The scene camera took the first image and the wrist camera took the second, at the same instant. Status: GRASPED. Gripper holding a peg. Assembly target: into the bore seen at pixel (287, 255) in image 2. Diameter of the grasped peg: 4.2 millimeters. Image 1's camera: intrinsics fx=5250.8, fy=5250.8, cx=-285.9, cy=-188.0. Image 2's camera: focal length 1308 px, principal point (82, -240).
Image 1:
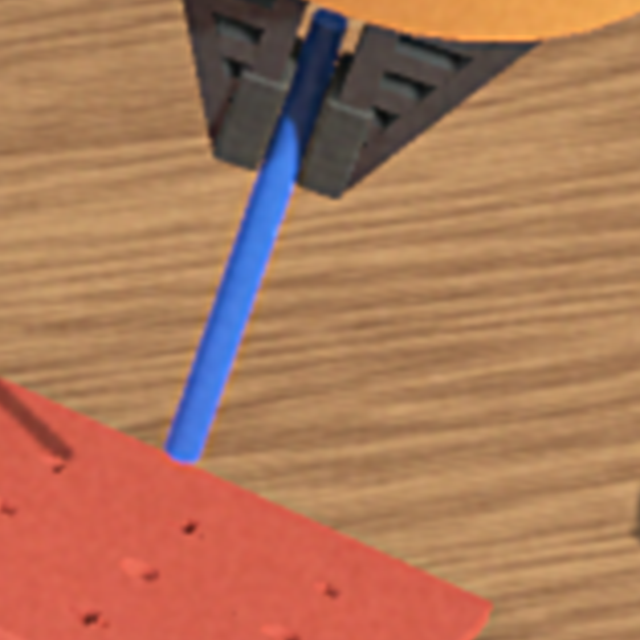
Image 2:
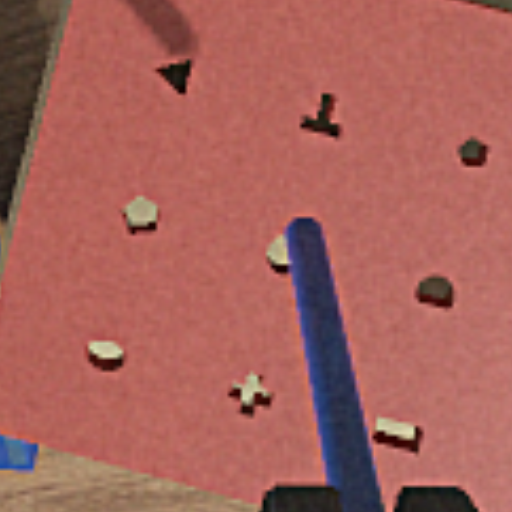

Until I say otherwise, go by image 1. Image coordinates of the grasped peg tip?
(181, 451)
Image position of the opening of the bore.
(140, 569)
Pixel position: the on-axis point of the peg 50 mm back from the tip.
(306, 91)
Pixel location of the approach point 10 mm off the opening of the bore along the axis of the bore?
(167, 492)
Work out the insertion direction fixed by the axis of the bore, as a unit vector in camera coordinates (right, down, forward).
[-0.28, 0.91, 0.30]
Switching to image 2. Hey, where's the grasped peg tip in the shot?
(304, 234)
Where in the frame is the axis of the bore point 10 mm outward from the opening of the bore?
(298, 293)
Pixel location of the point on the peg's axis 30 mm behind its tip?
(344, 441)
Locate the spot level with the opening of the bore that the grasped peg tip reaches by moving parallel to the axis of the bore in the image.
(290, 192)
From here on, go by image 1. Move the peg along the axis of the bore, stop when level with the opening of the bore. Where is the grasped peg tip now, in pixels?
(149, 545)
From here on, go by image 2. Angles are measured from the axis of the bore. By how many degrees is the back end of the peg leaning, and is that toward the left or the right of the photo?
4°, toward the left.
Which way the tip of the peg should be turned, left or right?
It should be turned to the left.
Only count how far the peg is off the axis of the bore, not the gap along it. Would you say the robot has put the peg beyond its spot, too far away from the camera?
No
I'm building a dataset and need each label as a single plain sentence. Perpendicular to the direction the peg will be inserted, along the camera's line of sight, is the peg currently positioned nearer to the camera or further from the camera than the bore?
It is positioned nearer to the camera.
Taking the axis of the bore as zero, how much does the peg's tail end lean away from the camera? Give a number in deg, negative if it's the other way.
11
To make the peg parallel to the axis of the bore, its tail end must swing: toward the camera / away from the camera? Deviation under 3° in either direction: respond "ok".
Toward
